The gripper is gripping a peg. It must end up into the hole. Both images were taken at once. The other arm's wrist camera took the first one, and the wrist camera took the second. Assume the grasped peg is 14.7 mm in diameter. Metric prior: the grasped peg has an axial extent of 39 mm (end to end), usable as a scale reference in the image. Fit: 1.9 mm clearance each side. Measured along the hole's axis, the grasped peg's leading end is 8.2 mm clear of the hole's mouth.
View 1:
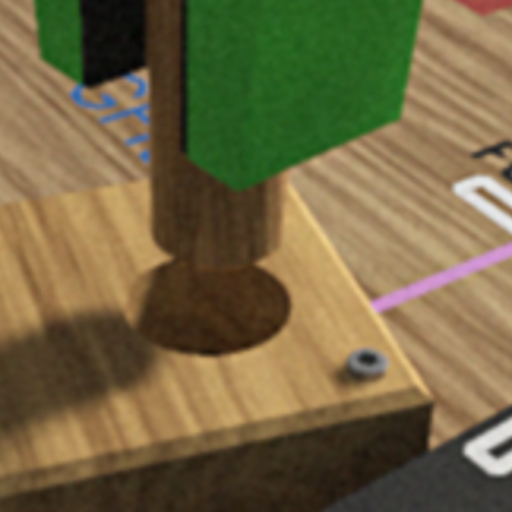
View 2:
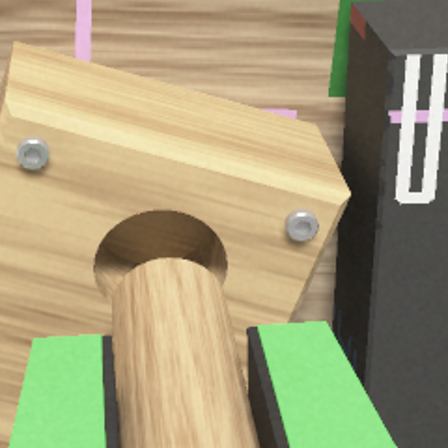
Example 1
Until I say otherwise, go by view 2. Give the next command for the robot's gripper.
It's lined up and straight, so guide it straight in.
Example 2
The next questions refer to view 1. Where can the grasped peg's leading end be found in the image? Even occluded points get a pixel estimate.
(218, 240)
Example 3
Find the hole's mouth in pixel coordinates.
(207, 303)
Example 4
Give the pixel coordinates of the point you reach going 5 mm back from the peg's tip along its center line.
(218, 202)
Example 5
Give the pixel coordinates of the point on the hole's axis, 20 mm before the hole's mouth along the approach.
(209, 150)
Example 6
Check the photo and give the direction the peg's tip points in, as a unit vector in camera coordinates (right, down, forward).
[-0.04, 0.82, 0.57]
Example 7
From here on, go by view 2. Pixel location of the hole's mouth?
(160, 267)
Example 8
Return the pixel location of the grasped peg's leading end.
(167, 298)
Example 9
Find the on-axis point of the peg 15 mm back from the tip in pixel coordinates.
(179, 378)
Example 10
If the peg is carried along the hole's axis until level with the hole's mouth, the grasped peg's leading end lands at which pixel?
(162, 261)
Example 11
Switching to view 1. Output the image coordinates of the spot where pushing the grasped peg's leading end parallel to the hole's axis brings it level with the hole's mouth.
(217, 301)
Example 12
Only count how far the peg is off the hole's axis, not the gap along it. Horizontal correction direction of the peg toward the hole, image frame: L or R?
L
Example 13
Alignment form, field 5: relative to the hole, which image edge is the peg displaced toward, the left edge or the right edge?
Right edge
